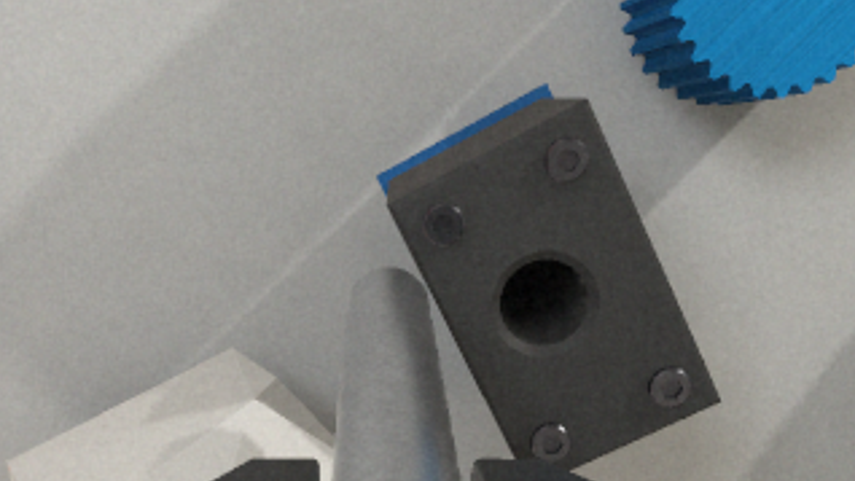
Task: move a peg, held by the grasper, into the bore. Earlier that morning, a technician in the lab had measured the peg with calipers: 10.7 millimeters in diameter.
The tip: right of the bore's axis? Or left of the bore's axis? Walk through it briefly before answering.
Tip at (387, 307), bore at (545, 304)
Gap along the axis ≈ 4.9 mm
Pushed straight in, it lands at (388, 300)
Its miss has a component of 157.1 px left
Scale that way ≈ 7.58 px/mm
Offset = 157.1 / 7.58 = 20.7 mm
So: Left
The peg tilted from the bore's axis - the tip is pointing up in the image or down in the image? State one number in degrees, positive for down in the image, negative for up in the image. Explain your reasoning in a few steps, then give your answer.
Tip at (387, 307)
50 mm back along its center line: (395, 465)
If it were straight, that would be at (383, 420)
The difference has a component of 45.6 px down in the image
At about 11.21 px/mm, that's 45.6 / 11.21 = 4.1 mm
Its tail end leans asin(4.1 / 50) = 5° that way, so its tip points up in the image
So: -5
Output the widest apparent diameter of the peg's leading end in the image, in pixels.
83 px
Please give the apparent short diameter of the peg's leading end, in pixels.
79 px
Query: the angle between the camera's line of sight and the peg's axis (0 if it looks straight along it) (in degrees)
16°
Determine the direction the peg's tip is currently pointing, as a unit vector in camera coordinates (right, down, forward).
[0.05, -0.39, 0.92]
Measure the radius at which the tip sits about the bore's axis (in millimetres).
20.7 mm
